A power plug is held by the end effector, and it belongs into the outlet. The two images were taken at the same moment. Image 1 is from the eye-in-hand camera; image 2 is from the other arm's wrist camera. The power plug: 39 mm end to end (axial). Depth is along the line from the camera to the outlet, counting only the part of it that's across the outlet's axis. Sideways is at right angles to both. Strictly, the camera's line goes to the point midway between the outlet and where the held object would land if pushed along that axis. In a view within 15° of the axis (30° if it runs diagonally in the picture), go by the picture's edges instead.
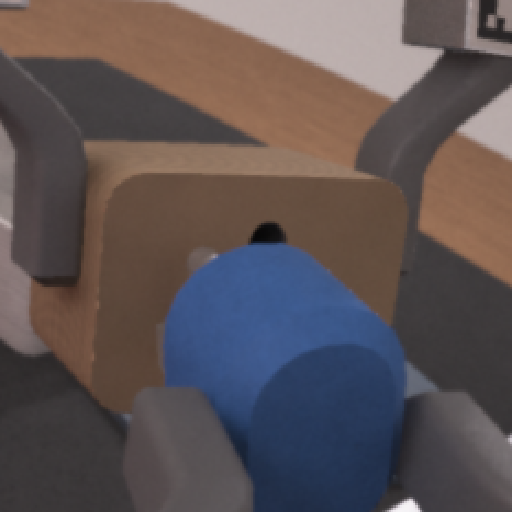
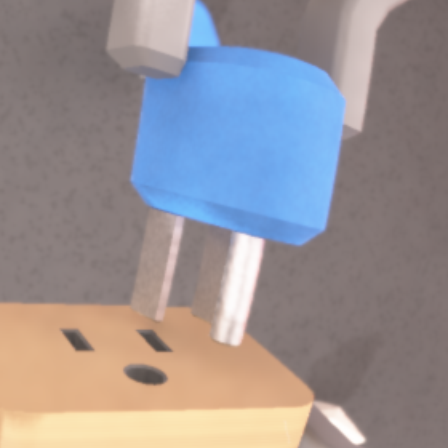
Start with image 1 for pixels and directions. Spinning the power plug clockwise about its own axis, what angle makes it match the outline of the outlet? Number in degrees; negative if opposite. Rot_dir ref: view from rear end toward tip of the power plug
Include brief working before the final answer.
Across its tip, its midline runs from (154, 310) to (251, 292)
Matched to the outlet, that would run from (154, 300) to (250, 301)
So it's rolled about 12° anticlockwise
Final answer: 12
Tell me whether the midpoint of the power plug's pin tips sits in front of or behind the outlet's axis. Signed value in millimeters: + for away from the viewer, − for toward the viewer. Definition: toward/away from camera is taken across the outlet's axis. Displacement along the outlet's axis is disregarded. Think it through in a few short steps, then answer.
Image 1: tip at (203, 301), outlet at (263, 283)
Image 2: tip at (197, 329), outlet at (129, 355)
Let g be the gap along the axis, d the offset away from image 1's camera, and s the offset downward in image 1
s ≈ 6.6 mm
In image 1 it looks -6.0 mm out along the axis: 0.56 g + 0.83 d - 0.03 s = -6.0
In image 2 it looks 5.7 mm out along the axis: 0.92 g + 0.01 d + 0.39 s = 5.7
Solving: g = 3.5 mm, d = -9.4 mm
Final answer: -9.4
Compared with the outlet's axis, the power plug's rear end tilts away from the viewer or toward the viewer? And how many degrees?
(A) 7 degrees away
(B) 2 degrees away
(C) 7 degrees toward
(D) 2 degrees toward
D
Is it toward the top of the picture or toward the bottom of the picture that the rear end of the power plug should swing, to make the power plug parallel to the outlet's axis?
Up
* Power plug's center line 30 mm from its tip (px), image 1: (289, 409)
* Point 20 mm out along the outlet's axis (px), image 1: (338, 326)
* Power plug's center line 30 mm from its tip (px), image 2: (238, 125)
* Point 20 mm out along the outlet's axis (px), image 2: (153, 217)
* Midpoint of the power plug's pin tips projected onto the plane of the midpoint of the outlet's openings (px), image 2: (193, 351)
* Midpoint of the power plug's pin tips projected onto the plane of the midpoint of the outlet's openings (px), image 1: (192, 293)
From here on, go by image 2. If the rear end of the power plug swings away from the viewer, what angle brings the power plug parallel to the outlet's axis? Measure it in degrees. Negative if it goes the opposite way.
-9
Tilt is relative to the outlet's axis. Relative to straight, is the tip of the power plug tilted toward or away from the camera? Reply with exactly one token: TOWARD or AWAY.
TOWARD
